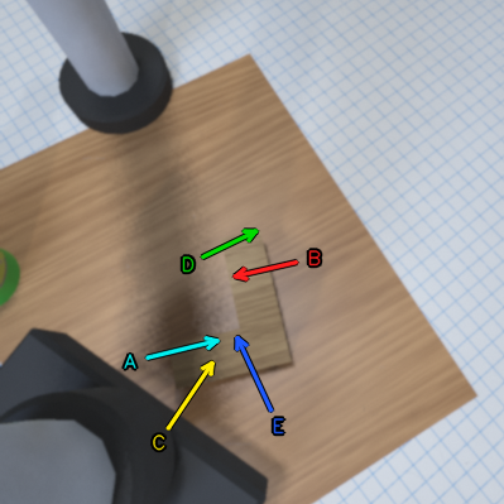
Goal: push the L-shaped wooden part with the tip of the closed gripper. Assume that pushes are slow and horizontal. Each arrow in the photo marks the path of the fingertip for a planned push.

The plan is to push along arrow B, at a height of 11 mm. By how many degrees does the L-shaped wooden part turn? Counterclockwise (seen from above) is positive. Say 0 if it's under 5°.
30
